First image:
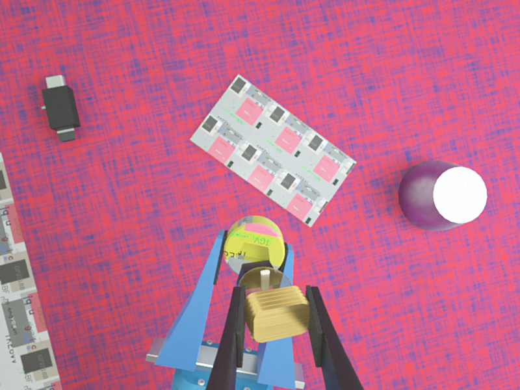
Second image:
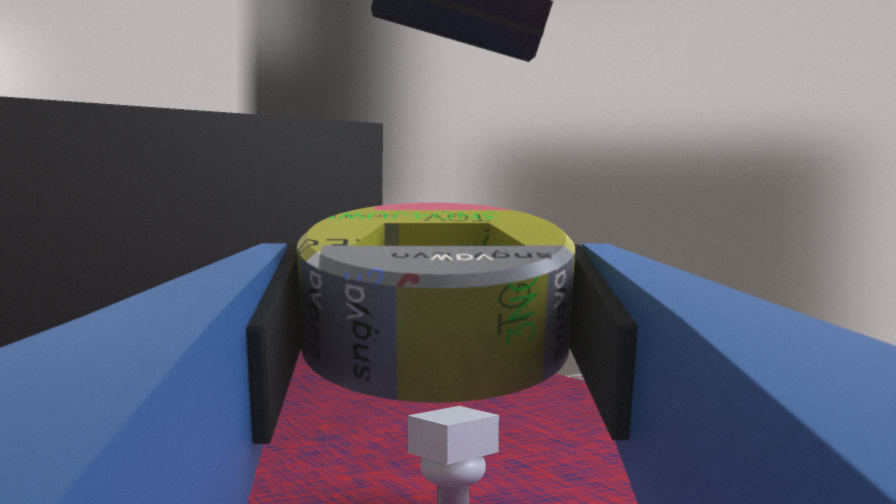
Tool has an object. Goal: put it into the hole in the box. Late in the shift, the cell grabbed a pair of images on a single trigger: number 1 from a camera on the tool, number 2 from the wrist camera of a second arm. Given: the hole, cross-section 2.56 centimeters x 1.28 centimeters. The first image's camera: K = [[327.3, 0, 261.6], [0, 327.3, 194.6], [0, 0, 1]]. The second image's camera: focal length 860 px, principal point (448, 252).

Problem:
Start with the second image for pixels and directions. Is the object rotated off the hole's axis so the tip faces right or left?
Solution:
left

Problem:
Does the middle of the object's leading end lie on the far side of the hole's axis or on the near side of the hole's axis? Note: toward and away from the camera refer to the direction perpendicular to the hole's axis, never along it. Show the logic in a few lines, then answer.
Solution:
The second image: tip at (442, 34), hole at (438, 234)
The first image: tip at (255, 270), hole at (254, 253)
Let g be the gap along the axis, d the offset away from the second image's camera, and s the offset to the right in the second image
s ≈ 0.4 mm
In the second image it looks 29.0 mm out along the axis: 0.96 g + 0.27 d = 29.0
In the first image it looks 10.1 mm out along the axis: 0.41 g - 0.89 d + 0.2 s = 10.1
Solving: g = 29.5 mm, d = 2.4 mm
Answer: far side

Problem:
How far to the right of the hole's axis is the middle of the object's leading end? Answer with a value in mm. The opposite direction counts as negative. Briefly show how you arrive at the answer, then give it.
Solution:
Tip at (442, 34), hole at (438, 234)
Gap along the axis ≈ 29.5 mm
Pushed straight in, it lands at (440, 230)
Its miss has a component of 2.6 px right
Scale that way ≈ 6.47 px/mm
Offset = 2.6 / 6.47 = 0.4 mm
Answer: 0.4

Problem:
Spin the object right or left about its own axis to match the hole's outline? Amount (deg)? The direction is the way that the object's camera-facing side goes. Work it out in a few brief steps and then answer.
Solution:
Across its tip, its midline runs from (368, 13) to (512, 55)
Matched to the hole, that would run from (367, 11) to (516, 57)
So it's rolled about 13° right
Answer: 13° left
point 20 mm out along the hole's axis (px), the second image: (439, 102)
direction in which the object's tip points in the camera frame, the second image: [-0.29, 0.92, 0.28]
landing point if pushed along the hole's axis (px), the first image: (255, 250)
